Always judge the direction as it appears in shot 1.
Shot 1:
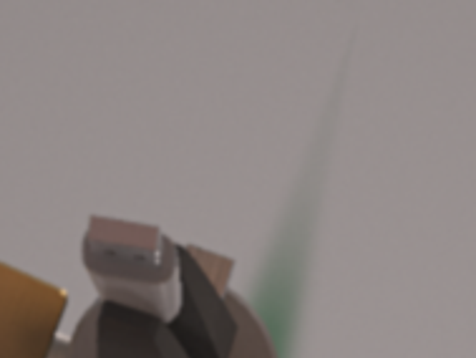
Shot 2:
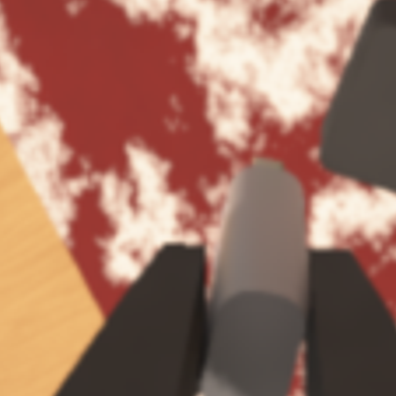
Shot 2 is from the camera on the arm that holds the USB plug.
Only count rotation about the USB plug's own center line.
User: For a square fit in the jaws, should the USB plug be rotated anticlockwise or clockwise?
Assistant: clockwise
